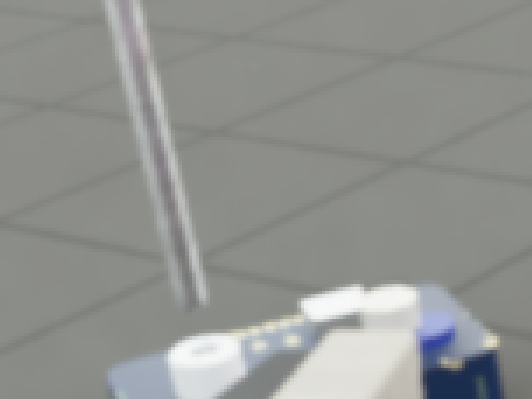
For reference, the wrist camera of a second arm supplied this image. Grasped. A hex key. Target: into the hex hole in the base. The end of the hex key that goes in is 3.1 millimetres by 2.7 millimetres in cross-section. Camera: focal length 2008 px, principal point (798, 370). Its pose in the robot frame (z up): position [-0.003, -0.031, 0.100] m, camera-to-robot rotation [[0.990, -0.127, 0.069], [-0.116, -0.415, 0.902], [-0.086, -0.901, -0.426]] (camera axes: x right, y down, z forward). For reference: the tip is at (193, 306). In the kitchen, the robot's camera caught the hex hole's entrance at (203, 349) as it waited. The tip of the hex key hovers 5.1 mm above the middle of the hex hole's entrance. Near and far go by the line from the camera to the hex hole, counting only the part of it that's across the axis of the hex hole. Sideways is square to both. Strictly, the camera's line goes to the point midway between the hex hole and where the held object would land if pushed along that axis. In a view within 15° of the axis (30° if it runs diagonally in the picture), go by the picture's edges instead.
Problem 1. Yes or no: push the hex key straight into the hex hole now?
Yes. It's lined up and straight, so guide it straight in.
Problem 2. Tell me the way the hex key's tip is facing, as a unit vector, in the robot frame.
[0.00, 0.00, -1.00]
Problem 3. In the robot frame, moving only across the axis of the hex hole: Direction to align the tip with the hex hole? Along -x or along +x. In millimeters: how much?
0.0 mm
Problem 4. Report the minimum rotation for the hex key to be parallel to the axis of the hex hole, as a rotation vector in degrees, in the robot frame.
[0, 0, 0]
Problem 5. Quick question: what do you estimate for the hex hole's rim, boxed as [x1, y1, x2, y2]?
[185, 341, 221, 356]
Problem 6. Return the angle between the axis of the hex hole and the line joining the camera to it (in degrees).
68.0°
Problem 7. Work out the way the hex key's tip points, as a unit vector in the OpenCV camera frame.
[0.09, 0.90, 0.43]
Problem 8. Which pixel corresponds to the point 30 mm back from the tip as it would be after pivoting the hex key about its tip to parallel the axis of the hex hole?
(130, 35)
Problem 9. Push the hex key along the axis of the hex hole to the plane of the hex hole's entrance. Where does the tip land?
(203, 349)
